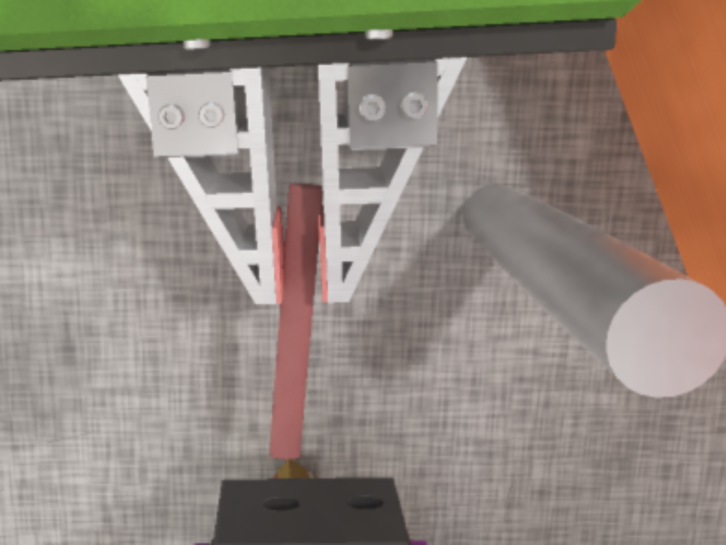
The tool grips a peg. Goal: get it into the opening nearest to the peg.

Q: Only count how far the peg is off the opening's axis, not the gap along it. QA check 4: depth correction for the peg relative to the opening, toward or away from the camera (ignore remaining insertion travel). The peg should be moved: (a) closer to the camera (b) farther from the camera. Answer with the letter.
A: a
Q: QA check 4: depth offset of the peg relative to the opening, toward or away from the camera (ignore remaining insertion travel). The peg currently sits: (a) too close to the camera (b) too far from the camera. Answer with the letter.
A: b
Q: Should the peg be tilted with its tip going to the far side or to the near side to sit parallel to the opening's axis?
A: Near side
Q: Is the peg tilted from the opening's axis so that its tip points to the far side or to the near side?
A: Far side
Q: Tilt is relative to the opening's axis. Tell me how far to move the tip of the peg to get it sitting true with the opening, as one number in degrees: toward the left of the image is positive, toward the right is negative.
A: -5°
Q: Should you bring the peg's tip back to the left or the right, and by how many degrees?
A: The right, 5°
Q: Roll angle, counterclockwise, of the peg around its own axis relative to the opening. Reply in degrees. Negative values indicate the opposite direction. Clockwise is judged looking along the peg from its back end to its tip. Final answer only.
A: 2
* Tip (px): (284, 456)
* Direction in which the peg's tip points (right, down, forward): [-0.07, 0.97, 0.23]
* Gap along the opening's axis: 10 mm
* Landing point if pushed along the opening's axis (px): (284, 490)
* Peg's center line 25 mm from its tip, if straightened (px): (283, 363)
